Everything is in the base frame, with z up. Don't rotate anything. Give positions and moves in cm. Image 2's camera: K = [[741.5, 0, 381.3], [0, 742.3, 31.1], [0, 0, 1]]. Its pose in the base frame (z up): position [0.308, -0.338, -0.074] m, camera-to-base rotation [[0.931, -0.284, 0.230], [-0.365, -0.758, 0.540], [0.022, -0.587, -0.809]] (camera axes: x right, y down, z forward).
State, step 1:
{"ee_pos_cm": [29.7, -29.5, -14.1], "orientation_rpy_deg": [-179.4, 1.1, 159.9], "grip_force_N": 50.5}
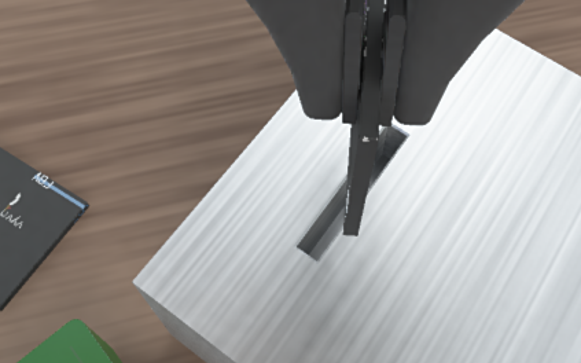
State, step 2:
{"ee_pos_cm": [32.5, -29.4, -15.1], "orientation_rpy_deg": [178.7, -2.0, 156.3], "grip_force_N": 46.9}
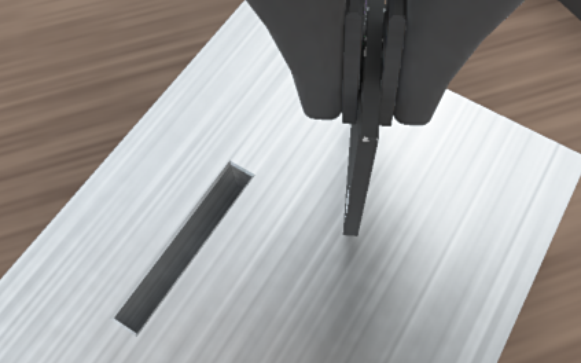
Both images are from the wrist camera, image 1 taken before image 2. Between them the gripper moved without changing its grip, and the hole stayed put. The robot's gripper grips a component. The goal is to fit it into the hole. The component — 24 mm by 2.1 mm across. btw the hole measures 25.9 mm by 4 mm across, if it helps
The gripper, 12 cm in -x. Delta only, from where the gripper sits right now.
[-12.0, 0.0, 0.0]
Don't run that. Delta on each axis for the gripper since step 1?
[2.8, 0.1, -1.0]
